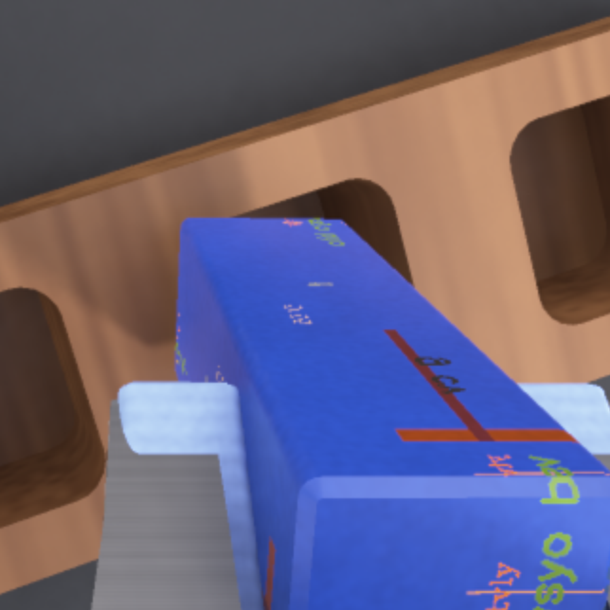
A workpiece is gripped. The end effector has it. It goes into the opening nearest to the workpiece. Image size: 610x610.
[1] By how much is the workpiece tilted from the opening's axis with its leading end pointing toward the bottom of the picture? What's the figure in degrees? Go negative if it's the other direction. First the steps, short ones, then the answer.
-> Leading end at [258, 297]
50 mm back along its center line: [386, 519]
If it were straight, that would be at [498, 389]
The difference has a component of 161.1 px toward the bottom of the picture
At about 15.79 px/mm, that's 161.1 / 15.79 = 10.2 mm
Its tail end leans asin(10.2 / 50) = 12° that way, so its leading end points toward the top of the picture
Answer: -12

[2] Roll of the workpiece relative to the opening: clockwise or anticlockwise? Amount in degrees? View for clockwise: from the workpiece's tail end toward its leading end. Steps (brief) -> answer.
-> Across its leading end, its midline runs from [184, 296] to [331, 297]
Matched to the opening, that would run from [186, 317] to [330, 276]
So it's rolled about 17° clockwise
Answer: Clockwise, 17 deg

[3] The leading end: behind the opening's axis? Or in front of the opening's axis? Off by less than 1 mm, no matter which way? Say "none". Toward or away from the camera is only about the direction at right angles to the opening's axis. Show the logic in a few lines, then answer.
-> Leading end at [258, 297], opening at [310, 307]
Gap along the axis ≈ 4.1 mm
Pushed straight in, it lands at [247, 292]
Its miss has a component of 64.4 px toward the viewer
Scale that way ≈ 8.63 px/mm
Offset = 64.4 / 8.63 = 7.5 mm
Answer: In front

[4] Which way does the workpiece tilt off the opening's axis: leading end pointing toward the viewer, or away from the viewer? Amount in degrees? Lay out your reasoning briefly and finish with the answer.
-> Leading end at [258, 297]
50 mm back along its center line: [386, 519]
If it were straight, that would be at [498, 389]
The difference has a component of 46.3 px toward the viewer
At about 14.34 px/mm, that's 46.3 / 14.34 = 3.2 mm
Its tail end leans asin(3.2 / 50) = 4° that way, so its leading end points away from the viewer
Answer: Away, 4 deg

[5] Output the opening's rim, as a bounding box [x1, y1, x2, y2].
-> [176, 167, 435, 445]

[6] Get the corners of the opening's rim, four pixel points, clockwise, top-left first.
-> [176, 234], [384, 167], [435, 375], [237, 445]

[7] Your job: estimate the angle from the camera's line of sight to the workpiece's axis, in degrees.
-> 19 deg

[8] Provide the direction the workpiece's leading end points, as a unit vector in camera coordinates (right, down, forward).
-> [-0.05, -0.32, 0.95]

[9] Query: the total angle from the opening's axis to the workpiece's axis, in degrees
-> 12 deg
